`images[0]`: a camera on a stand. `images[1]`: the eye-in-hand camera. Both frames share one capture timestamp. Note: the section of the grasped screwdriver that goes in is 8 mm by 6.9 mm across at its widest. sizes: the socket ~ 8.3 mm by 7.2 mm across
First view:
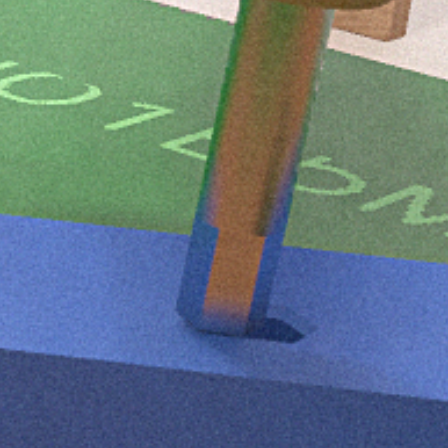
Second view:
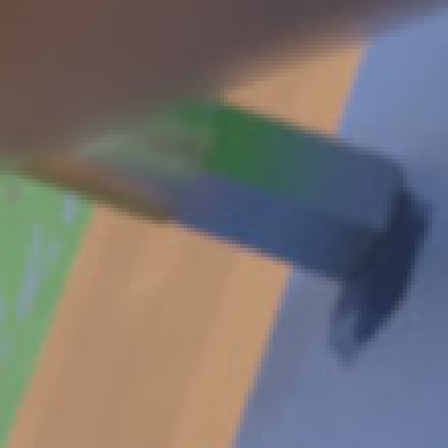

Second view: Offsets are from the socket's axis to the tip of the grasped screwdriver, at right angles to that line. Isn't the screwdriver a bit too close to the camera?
No
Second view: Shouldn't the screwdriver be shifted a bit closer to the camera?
Yes
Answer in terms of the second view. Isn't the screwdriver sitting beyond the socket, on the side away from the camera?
Yes
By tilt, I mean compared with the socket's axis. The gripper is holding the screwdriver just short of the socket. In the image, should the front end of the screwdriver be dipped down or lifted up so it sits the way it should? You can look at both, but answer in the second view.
down
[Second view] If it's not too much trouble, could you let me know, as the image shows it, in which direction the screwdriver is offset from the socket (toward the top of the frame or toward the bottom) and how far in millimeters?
Toward the top of the frame, 2.6 mm
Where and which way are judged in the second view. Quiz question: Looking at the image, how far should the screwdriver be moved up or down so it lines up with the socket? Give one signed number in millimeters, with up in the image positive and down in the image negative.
-2.6 mm
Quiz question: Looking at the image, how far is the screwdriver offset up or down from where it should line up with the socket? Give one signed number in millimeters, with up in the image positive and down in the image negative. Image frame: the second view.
+2.6 mm
